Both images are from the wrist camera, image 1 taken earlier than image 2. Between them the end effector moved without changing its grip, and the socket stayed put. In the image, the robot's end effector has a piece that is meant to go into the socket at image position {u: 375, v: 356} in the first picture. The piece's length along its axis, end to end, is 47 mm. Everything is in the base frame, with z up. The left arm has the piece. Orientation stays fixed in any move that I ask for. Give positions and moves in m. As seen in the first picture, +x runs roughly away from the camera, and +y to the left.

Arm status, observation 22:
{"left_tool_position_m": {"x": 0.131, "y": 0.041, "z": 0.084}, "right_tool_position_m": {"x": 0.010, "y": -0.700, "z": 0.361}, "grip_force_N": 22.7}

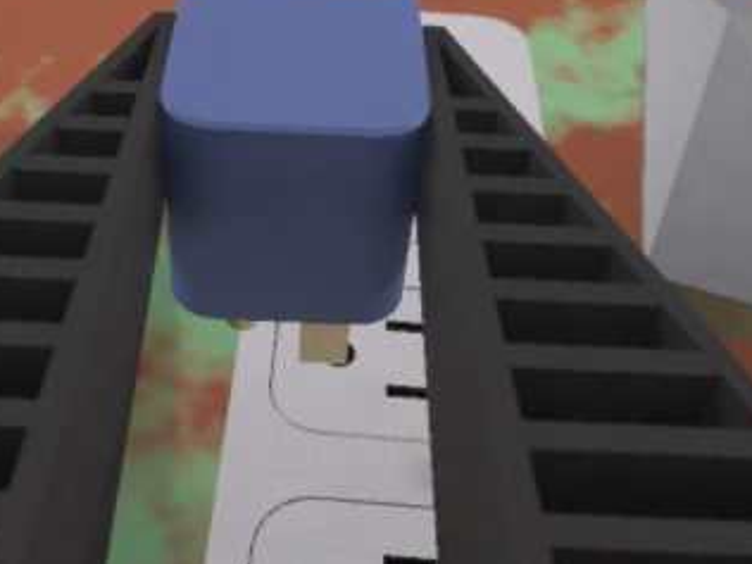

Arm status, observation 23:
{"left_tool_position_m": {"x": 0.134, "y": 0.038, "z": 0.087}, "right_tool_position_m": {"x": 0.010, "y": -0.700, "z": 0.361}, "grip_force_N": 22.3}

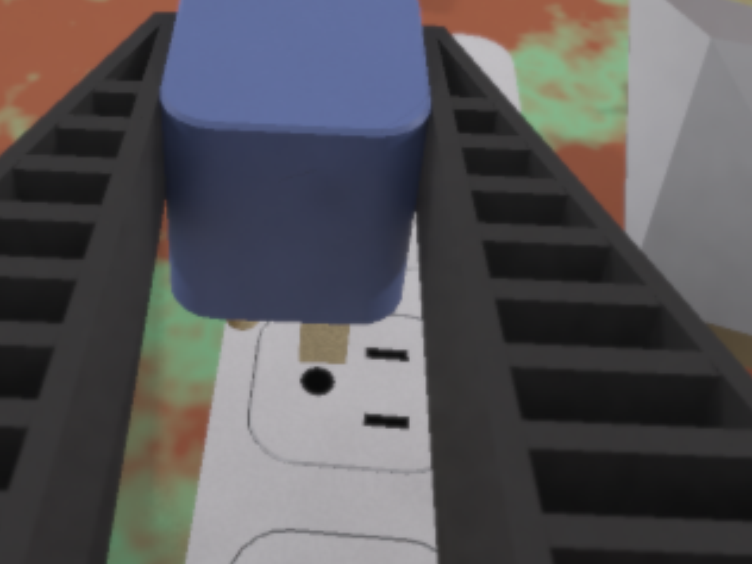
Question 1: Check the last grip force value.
22.3 N

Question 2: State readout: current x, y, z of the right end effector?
{"x": 0.010, "y": -0.700, "z": 0.361}

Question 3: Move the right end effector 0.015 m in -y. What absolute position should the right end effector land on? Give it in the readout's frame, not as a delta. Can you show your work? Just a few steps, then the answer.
Now at {"x": 0.010, "y": -0.700, "z": 0.361}
Move by {"x": 0.000, "y": -0.015, "z": 0.000}
x: 0.010 + 0.000 = 0.010
y: -0.700 - 0.015 = -0.715
z: 0.361 + 0.000 = 0.361
Final answer: {"x": 0.010, "y": -0.715, "z": 0.361}
